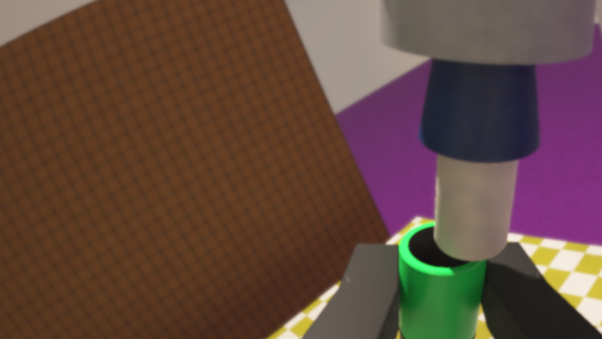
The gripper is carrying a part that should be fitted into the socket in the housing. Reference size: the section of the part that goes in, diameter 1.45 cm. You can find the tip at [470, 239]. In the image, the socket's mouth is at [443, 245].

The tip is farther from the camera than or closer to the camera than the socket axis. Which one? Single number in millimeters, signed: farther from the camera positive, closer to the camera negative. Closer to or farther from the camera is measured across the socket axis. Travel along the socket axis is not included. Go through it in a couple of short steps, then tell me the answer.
Tip at [470, 239], socket at [443, 245]
Gap along the axis ≈ 2.9 mm
Pushed straight in, it lands at [469, 250]
Its miss has a component of 3.8 px closer to the camera
Scale that way ≈ 2.98 px/mm
Offset = 3.8 / 2.98 = 1.3 mm
So: -1.3
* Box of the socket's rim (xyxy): [407, 225, 479, 268]
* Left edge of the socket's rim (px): [407, 242]
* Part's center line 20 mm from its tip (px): [478, 147]
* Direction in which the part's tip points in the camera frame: [0.00, 0.93, 0.36]
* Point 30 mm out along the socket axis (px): [450, 105]
